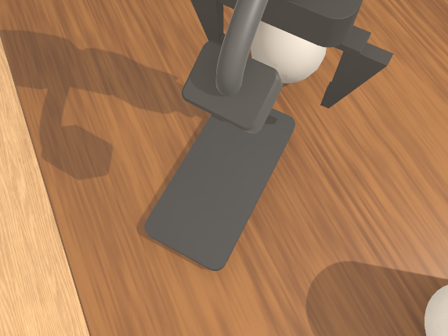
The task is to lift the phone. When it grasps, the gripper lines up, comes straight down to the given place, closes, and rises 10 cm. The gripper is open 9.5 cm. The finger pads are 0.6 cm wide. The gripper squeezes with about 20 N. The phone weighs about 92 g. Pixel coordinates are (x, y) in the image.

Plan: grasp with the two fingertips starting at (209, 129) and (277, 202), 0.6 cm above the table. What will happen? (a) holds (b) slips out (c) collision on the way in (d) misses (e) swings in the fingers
c
